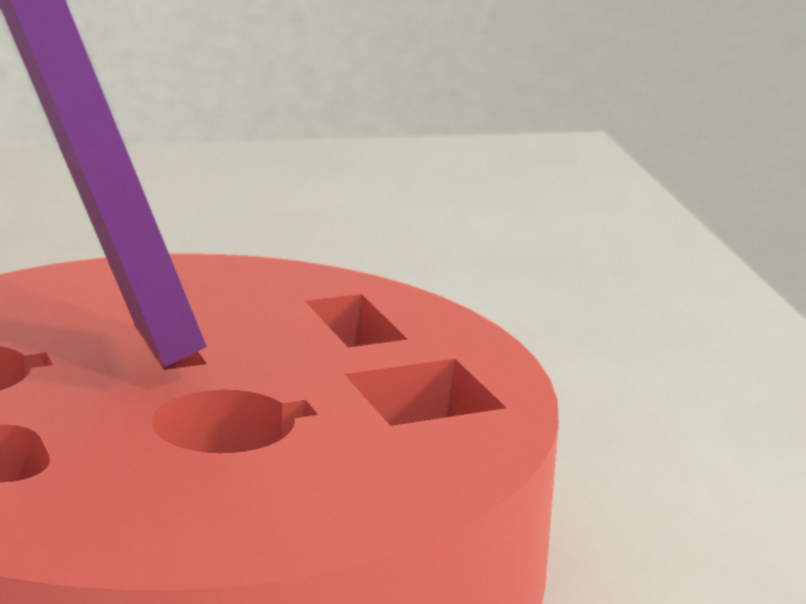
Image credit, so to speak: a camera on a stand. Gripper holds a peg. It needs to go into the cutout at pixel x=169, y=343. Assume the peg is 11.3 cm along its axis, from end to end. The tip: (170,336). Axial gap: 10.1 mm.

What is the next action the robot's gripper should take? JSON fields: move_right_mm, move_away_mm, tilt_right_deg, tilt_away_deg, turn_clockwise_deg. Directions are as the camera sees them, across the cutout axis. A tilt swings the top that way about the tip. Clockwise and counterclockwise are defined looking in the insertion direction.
{"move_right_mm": -0.3, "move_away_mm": 18.5, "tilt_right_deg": 20, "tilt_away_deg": 1, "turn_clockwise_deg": 0}
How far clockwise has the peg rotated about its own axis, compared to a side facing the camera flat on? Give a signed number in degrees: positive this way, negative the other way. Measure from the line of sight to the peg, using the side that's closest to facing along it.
-6
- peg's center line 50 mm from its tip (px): (97,161)
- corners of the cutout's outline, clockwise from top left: (132,323), (174,318), (207,364), (163,370)
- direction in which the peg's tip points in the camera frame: [0.30, 0.86, 0.42]
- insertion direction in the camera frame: [-0.04, 0.92, 0.38]
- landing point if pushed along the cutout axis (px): (170,372)
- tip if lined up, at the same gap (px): (168,308)
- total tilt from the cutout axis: 20°
